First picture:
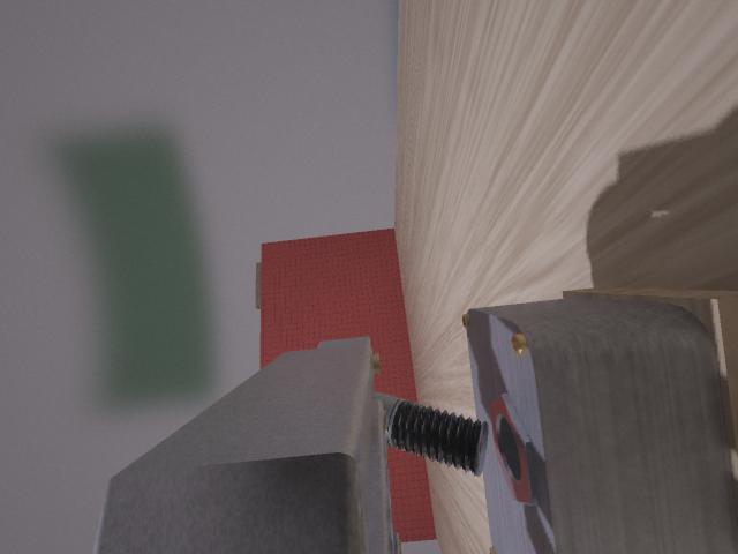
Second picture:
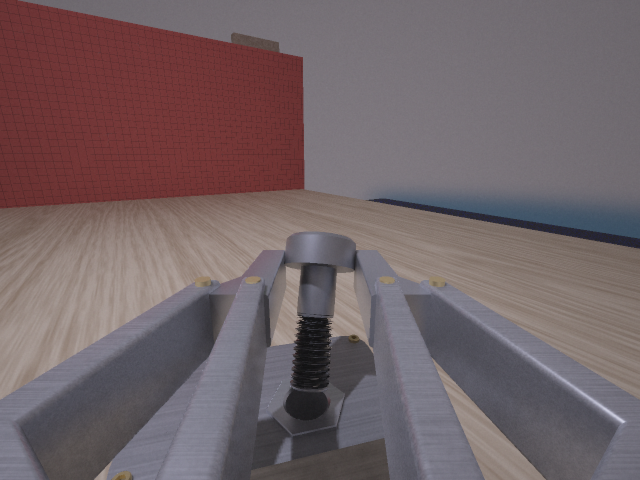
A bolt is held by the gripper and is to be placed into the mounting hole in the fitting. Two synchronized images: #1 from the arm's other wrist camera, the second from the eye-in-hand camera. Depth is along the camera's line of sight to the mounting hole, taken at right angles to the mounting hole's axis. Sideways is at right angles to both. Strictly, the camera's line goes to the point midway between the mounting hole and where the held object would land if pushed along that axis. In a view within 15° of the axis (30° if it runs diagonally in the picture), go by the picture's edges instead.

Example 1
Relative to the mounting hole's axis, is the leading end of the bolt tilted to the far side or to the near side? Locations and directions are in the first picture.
near side
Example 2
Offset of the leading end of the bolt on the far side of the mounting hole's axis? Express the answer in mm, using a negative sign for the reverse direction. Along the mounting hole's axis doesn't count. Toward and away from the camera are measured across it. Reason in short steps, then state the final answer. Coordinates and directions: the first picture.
The first picture: leading end at (484, 448), mounting hole at (507, 447)
The second picture: leading end at (309, 387), mounting hole at (306, 400)
Let g be the gap along the axis, d the offset away from the first picture's camera, and s the offset downward in the first picture
s ≈ -0.3 mm
In the first picture it looks 6.6 mm out along the axis: 0.96 g + 0.27 d = 6.6
In the second picture it looks 1.0 mm across the axis (right is positive): -0.62 d - 0.79 s = 1.0
Solving: g = 7.2 mm, d = -1.2 mm
So: -1.2
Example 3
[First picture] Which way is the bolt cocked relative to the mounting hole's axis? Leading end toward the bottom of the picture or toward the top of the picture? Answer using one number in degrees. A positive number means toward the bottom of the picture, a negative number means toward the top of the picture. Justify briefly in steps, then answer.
Leading end at (484, 448)
30 mm back along its center line: (392, 420)
If it were straight, that would be at (384, 458)
The difference has a component of 38.4 px toward the top of the picture
At about 3.46 px/mm, that's 38.4 / 3.46 = 11.1 mm
Its back end leans asin(11.1 / 30) = 22° that way, so its leading end points toward the bottom of the picture
So: 22
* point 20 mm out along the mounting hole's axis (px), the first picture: (441, 454)
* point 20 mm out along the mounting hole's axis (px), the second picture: (306, 358)
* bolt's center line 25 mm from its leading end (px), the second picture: (314, 321)
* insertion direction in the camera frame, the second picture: [0.00, 0.96, 0.27]
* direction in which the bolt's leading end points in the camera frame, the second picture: [-0.08, 0.97, -0.21]
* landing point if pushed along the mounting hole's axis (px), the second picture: (309, 401)
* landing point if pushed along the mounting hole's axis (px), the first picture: (508, 446)
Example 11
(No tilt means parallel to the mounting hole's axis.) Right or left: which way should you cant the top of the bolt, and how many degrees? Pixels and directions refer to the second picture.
Left, 6 degrees
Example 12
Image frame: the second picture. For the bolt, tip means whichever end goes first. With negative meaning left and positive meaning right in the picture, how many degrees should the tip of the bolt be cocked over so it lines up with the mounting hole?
6°
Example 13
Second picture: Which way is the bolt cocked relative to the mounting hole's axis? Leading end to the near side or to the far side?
near side
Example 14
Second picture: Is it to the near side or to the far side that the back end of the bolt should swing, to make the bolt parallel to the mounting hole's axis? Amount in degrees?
28° to the near side
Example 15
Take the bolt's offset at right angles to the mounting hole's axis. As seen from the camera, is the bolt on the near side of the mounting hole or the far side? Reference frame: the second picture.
near
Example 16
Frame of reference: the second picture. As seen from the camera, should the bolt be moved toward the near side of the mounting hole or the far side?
far
